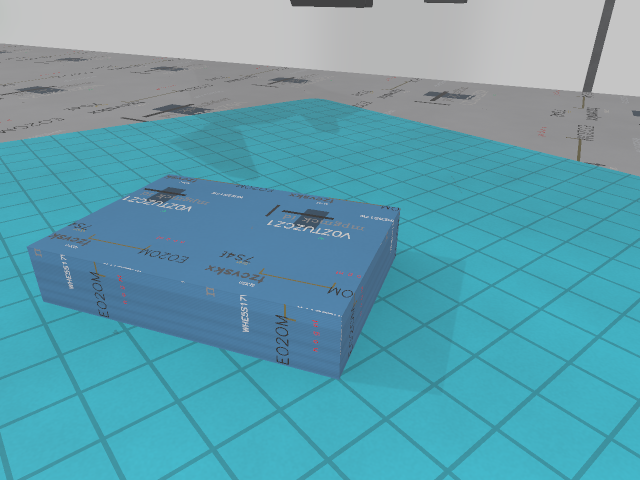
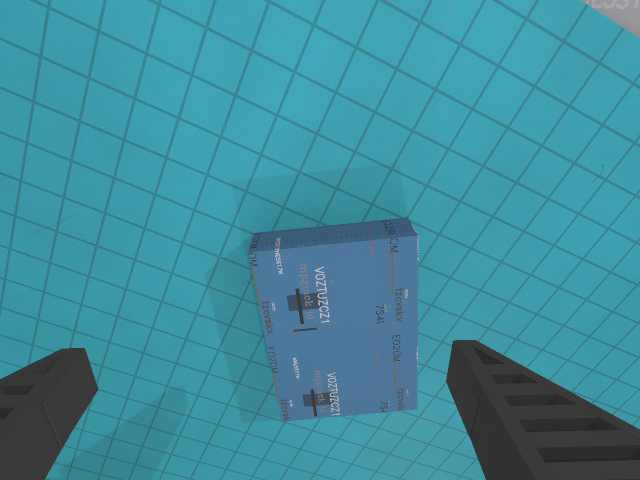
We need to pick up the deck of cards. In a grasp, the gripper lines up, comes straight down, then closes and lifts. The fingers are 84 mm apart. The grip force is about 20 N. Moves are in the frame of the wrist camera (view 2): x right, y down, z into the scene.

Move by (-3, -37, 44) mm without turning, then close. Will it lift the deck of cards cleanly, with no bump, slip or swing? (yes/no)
no

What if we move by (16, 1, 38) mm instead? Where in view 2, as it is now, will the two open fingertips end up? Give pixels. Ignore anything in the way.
(205, 335) and (458, 330)

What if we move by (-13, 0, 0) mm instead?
(37, 369) and (395, 361)

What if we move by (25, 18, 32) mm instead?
(231, 392) and (496, 386)

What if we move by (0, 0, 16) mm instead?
(125, 350) and (430, 343)

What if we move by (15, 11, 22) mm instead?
(187, 382) and (476, 376)

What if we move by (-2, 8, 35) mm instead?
(149, 357) and (409, 351)
